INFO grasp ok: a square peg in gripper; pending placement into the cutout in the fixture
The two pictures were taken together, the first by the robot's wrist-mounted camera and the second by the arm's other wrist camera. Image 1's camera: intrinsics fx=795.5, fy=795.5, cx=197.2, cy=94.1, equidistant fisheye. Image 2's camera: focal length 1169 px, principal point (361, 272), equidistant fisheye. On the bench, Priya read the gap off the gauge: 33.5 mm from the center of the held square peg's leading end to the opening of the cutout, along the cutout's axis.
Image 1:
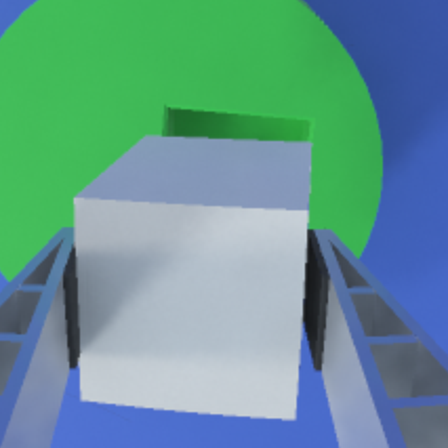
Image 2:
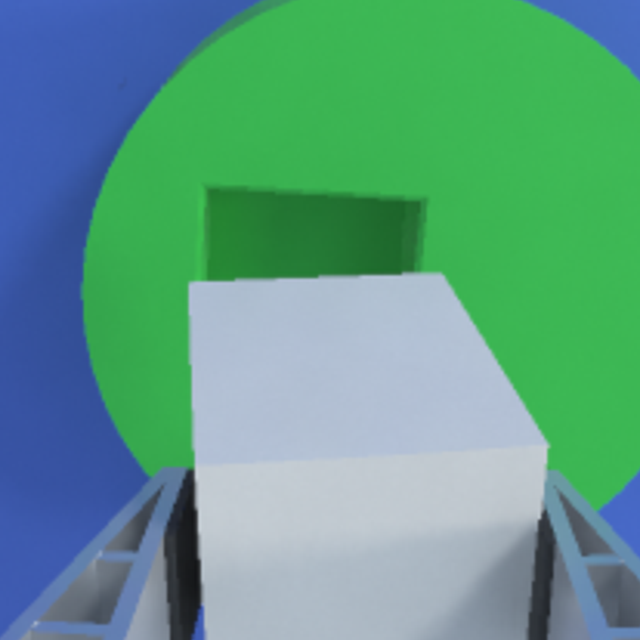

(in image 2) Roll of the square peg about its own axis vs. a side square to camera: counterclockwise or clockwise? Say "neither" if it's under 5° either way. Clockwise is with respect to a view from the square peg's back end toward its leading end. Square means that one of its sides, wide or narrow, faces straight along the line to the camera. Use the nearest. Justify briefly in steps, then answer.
Across its leading end, its midline runs from (193, 398) to (436, 386)
Square to the camera, that would run from (197, 423) to (434, 361)
So it's rolled about 13° clockwise
Answer: Clockwise
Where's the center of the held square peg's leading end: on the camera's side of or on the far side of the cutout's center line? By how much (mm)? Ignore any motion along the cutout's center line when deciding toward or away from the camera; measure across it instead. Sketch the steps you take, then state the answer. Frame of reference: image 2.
Image 2: leading end at (316, 393), cutout at (306, 299)
Image 1: leading end at (226, 219), cutout at (233, 183)
Let g be the gap along the axis, d the offset away from image 2's camera, and s the offset to the right in image 2
s ≈ 0.3 mm
In image 2 it looks 12.9 mm out along the axis: 0.31 g + 0.95 d = 12.9
In image 1 it looks 7.6 mm out along the axis: 0.3 g - 0.94 d + 0.13 s = 7.6
Solving: g = 33.5 mm, d = 2.6 mm
Answer: Far side, 2.6 mm
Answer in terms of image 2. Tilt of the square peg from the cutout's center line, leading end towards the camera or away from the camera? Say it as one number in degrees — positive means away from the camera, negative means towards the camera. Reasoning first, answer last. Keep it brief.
Leading end at (316, 393)
30 mm back along its center line: (346, 505)
If it were straight, that would be at (325, 493)
The difference has a component of 14.0 px away from the camera
At about 7.69 px/mm, that's 14.0 / 7.69 = 1.8 mm
Its back end leans asin(1.8 / 30) = 3° that way, so its leading end points towards the camera
Answer: -3
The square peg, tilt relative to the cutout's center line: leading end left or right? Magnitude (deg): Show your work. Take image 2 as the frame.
Leading end at (316, 393)
30 mm back along its center line: (346, 505)
If it were straight, that would be at (325, 493)
The difference has a component of 20.0 px right
At about 8.76 px/mm, that's 20.0 / 8.76 = 2.3 mm
Its back end leans asin(2.3 / 30) = 4° that way, so its leading end points left
Answer: Left, 4°
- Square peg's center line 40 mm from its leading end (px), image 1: (196, 291)
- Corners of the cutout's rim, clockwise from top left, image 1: (168, 108), (310, 121), (294, 254), (158, 241)
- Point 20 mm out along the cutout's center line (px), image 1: (230, 210)
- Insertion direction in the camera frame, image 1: [0.07, -0.19, 0.98]
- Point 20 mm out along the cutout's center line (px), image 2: (310, 341)
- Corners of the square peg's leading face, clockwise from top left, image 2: (188, 282), (441, 272), (432, 491), (199, 504)
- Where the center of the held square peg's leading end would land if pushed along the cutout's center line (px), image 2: (310, 314)
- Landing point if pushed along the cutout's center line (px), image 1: (231, 172)
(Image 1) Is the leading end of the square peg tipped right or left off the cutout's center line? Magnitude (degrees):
Right, 5°
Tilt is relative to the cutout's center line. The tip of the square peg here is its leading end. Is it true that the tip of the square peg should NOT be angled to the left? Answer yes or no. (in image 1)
no
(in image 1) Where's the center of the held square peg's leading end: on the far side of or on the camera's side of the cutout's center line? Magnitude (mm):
Camera's side, 2.6 mm
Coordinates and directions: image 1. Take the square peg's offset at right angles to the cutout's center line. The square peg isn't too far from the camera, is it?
No, it isn't.
